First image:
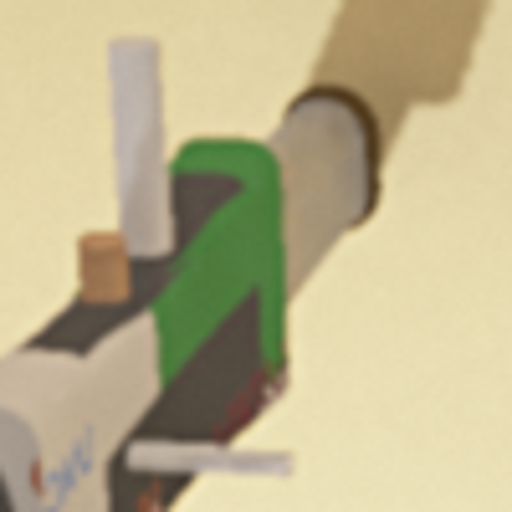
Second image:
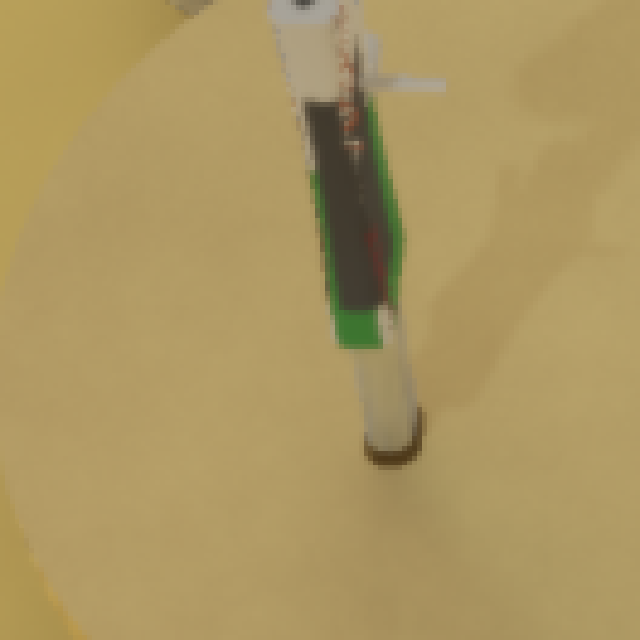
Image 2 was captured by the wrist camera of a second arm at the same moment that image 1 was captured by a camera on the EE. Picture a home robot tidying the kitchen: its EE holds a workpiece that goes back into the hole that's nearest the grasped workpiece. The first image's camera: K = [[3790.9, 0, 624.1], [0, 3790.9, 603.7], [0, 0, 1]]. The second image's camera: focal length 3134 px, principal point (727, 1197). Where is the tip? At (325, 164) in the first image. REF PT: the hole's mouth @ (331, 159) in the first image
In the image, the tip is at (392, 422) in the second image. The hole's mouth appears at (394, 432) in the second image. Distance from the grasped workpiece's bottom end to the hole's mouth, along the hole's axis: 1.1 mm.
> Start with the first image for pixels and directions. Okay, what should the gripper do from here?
It's lined up and straight, so guide it straight in.
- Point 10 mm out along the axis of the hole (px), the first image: (270, 231)
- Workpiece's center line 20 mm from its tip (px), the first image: (194, 318)
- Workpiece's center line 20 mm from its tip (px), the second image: (359, 233)
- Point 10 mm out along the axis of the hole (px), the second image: (378, 343)
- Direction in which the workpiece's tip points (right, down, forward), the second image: [0.02, 0.43, 0.90]
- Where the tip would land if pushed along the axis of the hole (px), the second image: (394, 431)
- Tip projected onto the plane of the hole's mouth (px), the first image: (331, 156)
